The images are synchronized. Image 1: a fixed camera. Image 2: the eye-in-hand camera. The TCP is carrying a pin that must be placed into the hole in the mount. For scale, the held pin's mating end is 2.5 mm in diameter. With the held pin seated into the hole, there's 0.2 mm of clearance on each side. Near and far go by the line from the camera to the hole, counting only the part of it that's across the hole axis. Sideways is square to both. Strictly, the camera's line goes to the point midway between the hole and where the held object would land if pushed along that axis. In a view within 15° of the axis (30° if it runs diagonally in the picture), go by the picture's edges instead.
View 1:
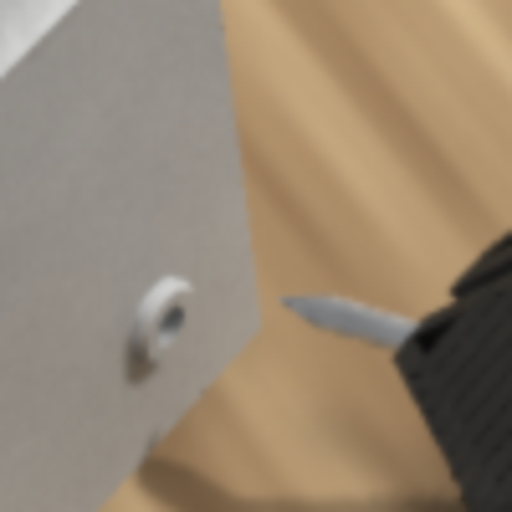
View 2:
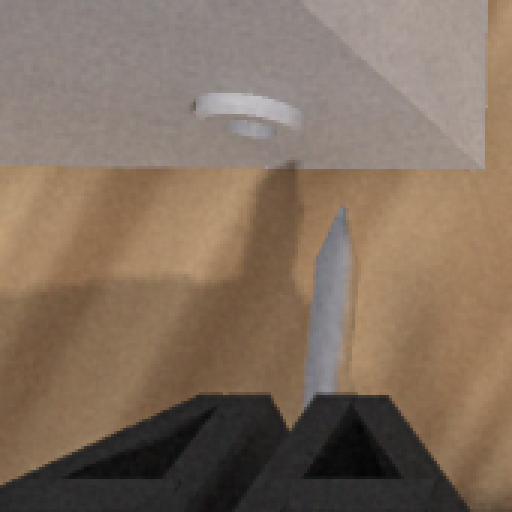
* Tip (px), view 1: (280, 298)
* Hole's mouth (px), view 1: (170, 325)
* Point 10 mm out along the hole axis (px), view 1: (295, 383)
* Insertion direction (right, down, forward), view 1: [-0.84, -0.34, 0.42]
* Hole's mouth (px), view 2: (250, 129)
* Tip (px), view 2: (343, 207)
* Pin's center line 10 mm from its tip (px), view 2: (328, 360)
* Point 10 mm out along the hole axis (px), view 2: (245, 289)
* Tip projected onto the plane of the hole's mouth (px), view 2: (345, 130)
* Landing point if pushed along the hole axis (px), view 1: (221, 271)

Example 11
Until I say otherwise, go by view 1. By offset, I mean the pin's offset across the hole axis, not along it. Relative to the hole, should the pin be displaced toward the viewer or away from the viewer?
Toward the viewer

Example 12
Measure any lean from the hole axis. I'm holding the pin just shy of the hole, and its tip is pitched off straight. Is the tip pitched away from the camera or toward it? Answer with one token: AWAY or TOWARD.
AWAY

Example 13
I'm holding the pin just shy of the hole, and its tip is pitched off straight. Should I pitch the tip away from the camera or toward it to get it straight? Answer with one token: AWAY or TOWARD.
TOWARD

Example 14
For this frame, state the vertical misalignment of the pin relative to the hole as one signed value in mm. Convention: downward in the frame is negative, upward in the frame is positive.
+4.6 mm

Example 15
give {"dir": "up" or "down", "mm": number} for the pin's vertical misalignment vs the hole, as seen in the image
{"dir": "up", "mm": 4.6}
